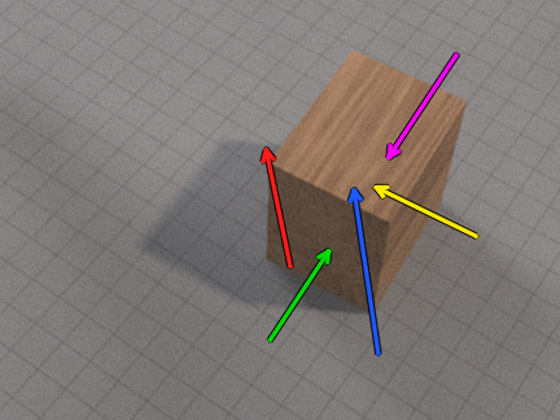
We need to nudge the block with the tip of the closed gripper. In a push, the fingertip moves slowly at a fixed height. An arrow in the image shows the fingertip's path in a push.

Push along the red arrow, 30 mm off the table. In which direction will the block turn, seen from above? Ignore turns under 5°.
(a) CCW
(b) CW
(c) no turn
b
